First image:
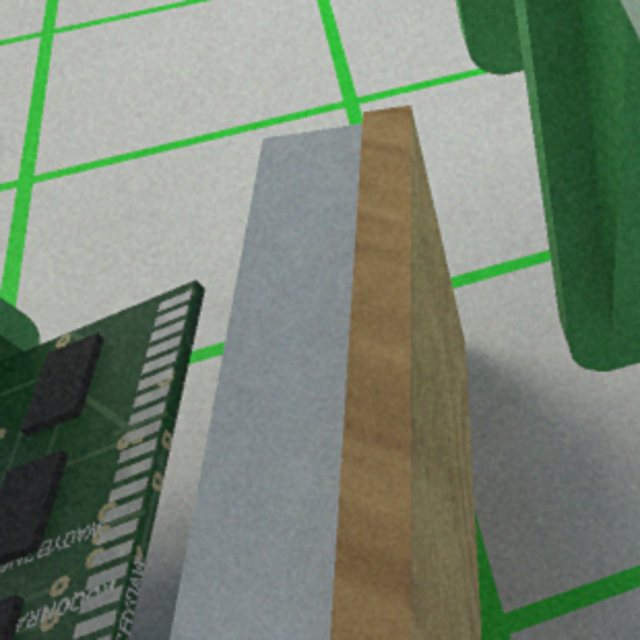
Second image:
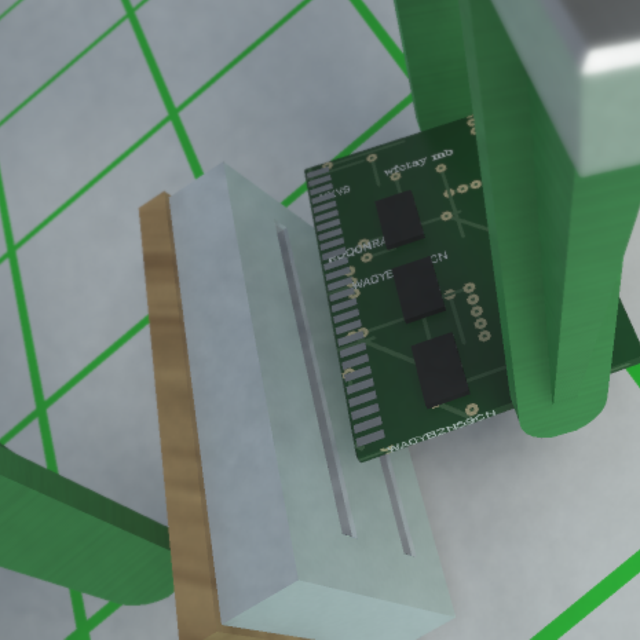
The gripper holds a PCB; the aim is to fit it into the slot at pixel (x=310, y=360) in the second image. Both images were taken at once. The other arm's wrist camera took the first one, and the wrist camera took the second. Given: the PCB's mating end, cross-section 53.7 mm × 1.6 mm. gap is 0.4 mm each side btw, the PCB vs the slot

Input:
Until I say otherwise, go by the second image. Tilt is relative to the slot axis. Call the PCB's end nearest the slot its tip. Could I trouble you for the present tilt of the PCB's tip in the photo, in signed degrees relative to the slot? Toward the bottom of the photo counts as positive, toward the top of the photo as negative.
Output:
-13°
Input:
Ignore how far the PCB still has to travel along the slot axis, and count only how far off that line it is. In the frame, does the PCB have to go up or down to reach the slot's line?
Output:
It has to go down in the frame.
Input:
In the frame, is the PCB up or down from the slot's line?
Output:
It's up from the line in the frame.
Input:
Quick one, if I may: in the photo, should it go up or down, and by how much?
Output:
Down, 6.3 mm
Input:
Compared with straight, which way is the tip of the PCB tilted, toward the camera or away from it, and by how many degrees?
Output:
Toward the camera, 13°
